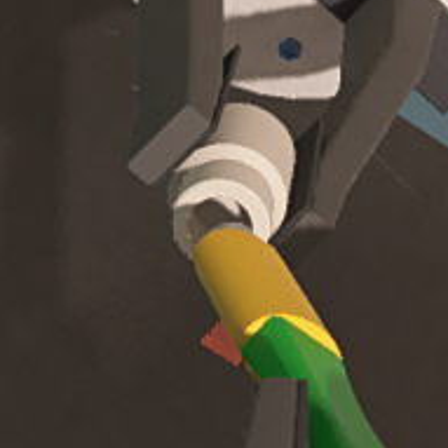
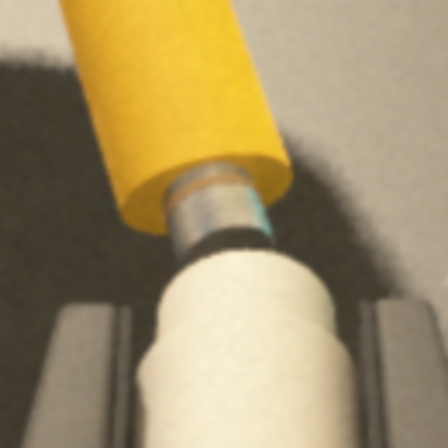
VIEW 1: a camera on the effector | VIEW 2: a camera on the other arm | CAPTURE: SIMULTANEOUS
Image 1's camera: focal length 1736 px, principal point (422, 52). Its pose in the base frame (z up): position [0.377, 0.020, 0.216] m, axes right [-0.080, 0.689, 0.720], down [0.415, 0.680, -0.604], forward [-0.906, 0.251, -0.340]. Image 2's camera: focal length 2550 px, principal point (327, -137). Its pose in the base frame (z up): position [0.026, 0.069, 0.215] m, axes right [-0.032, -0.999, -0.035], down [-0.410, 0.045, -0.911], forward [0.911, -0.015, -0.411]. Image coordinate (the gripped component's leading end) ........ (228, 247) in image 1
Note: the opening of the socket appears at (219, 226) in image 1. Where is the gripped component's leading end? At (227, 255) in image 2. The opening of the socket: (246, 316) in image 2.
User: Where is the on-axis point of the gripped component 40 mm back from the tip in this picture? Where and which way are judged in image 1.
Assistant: (322, 408)

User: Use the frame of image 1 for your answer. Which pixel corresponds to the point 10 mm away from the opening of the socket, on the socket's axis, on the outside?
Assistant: (210, 262)

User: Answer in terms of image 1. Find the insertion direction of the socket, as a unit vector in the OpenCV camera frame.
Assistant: [0.01, -0.35, 0.94]

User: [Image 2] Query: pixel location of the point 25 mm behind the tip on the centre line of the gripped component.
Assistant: (148, 17)

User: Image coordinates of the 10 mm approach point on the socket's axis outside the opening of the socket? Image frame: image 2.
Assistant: (245, 231)

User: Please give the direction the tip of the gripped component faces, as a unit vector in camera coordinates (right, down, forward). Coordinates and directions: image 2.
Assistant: [0.28, 0.68, -0.68]

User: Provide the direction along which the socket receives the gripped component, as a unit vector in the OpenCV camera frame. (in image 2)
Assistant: [0.04, 0.50, -0.86]

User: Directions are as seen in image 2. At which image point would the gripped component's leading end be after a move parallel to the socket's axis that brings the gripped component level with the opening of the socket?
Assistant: (227, 305)

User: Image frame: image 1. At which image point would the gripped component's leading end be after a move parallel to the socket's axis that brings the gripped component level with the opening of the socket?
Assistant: (233, 227)

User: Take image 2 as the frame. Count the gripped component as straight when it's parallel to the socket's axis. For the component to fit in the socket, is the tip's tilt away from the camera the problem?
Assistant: Yes

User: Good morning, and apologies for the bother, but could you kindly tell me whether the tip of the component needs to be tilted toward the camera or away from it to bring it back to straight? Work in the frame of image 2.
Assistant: Toward

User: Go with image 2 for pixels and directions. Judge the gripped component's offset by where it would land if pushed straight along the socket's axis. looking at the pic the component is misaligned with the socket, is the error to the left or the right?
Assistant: to the left

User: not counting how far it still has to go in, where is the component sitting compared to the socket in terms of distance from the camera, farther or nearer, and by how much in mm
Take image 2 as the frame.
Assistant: nearer, 1.1 mm

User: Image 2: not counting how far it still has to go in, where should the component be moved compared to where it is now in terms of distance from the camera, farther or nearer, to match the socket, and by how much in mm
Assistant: farther, 1.1 mm

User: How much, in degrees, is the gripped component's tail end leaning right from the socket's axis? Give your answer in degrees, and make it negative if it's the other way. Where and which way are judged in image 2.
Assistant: -15

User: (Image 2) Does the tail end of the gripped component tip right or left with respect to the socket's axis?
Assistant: Left
